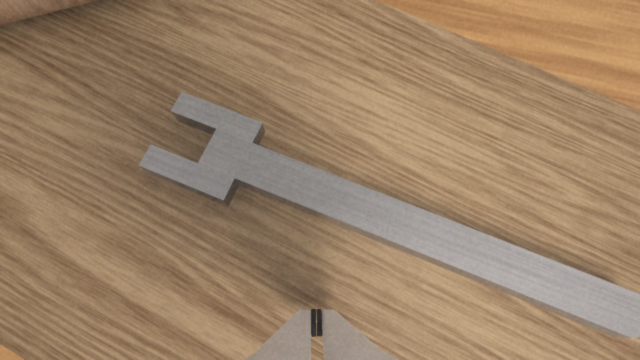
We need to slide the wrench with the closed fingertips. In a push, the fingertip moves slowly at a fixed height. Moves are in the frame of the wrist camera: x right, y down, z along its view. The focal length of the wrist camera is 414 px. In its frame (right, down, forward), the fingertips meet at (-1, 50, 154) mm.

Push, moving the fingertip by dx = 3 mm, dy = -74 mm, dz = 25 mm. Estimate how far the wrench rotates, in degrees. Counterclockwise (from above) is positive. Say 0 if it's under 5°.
-19
